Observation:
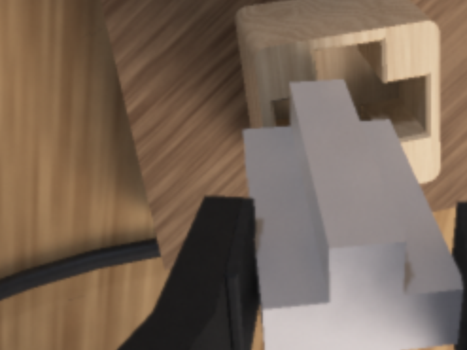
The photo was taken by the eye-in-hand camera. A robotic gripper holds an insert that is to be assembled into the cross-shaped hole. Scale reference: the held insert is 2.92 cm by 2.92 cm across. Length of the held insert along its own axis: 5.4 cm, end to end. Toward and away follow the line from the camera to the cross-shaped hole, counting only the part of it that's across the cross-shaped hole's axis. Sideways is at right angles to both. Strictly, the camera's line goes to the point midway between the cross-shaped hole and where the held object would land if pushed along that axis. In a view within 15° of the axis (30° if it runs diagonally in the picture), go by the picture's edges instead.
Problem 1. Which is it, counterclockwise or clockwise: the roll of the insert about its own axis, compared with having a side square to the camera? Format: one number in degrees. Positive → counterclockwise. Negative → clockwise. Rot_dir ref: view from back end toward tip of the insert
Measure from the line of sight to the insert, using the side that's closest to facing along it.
-12
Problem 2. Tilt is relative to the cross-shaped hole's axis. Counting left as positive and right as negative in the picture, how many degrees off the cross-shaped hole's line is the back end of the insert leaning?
6°
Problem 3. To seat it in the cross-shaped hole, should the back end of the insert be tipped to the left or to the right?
right
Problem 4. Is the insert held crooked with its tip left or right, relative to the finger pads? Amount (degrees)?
10° left
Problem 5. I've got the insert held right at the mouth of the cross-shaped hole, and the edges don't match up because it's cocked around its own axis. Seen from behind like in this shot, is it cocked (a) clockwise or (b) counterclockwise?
a
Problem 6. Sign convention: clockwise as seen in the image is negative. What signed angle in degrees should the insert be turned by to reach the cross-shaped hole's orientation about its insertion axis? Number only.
4
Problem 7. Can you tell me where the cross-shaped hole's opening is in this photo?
(354, 119)
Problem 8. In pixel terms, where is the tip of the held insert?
(317, 147)
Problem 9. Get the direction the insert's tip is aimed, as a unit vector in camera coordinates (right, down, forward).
[-0.17, -0.51, 0.84]
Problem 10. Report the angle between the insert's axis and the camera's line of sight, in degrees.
30
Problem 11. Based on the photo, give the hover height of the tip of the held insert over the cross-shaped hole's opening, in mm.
5.4
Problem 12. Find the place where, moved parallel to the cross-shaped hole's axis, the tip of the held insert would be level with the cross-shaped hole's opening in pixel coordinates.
(311, 135)
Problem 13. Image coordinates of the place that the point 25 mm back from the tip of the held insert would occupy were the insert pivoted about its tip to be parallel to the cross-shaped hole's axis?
(351, 213)
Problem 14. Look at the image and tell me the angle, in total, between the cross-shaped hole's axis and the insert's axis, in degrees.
6
